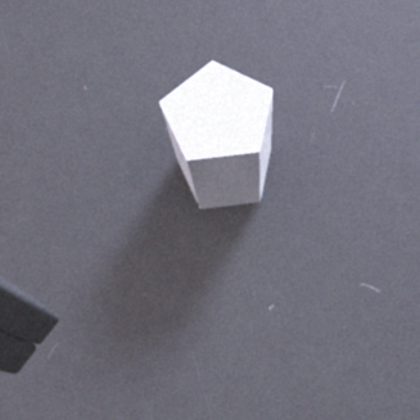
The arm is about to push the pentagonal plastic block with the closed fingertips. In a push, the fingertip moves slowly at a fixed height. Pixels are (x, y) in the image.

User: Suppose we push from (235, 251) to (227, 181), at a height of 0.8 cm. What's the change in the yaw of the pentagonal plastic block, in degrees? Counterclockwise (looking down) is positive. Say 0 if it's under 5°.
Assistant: 0
